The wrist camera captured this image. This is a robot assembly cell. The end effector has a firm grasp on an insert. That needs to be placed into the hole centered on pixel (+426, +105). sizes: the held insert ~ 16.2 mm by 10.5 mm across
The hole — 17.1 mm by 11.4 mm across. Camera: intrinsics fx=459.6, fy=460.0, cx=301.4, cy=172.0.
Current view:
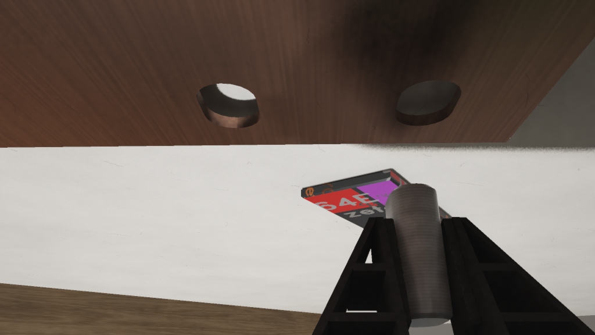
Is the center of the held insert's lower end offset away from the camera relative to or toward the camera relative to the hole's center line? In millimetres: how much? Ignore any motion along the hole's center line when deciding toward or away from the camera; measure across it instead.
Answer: away, 22.8 mm

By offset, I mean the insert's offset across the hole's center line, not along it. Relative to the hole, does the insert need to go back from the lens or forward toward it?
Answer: Forward toward the lens, 22.8 mm.

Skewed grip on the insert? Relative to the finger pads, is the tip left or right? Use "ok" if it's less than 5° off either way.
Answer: ok

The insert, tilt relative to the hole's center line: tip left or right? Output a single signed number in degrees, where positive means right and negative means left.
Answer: -1

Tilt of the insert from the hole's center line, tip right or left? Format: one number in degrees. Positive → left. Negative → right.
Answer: 1

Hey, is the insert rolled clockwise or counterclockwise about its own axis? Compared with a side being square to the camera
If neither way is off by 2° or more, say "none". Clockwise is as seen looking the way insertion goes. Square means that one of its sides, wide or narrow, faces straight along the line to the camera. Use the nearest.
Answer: clockwise

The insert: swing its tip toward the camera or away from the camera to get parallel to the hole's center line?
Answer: toward

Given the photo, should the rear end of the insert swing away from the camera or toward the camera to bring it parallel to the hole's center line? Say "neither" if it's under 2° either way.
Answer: away

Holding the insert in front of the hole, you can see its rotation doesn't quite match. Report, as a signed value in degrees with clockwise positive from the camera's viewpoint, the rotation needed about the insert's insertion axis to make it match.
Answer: -2 degrees

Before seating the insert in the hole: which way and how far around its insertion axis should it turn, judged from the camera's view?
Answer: counterclockwise 2°

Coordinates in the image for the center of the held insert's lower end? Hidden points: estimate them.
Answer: [409, 195]

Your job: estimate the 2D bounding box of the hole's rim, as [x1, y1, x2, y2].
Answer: [394, 80, 461, 125]

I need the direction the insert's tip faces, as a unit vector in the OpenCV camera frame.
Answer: [0.00, -0.90, 0.43]

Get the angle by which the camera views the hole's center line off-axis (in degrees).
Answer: 60°

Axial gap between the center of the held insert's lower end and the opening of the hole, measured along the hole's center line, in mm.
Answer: 10.4 mm

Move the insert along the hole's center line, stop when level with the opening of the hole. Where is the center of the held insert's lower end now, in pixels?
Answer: [405, 155]

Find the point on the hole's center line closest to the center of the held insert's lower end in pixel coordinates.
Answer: [431, 154]

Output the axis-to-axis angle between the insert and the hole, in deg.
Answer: 3°
